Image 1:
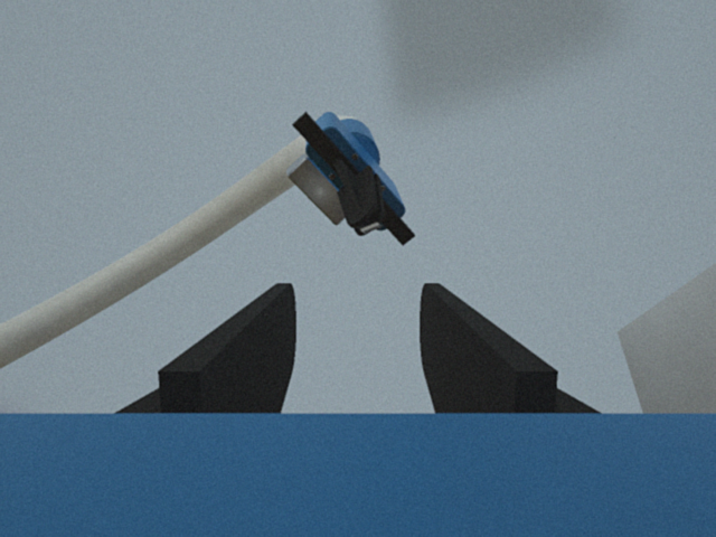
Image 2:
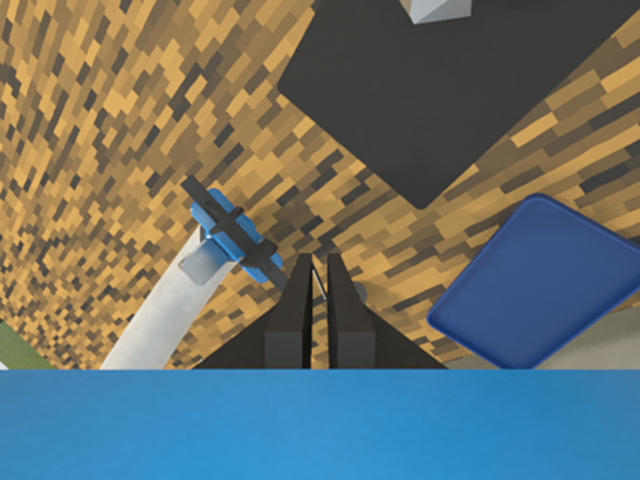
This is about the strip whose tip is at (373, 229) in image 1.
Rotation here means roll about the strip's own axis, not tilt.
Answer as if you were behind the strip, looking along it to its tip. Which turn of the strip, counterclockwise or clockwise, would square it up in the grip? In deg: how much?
clockwise, 23°
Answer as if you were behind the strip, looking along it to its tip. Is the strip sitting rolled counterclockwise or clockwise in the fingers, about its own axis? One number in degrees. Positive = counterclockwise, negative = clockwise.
+23
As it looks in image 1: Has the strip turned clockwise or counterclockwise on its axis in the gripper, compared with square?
clockwise
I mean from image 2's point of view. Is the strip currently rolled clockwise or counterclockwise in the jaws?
counterclockwise
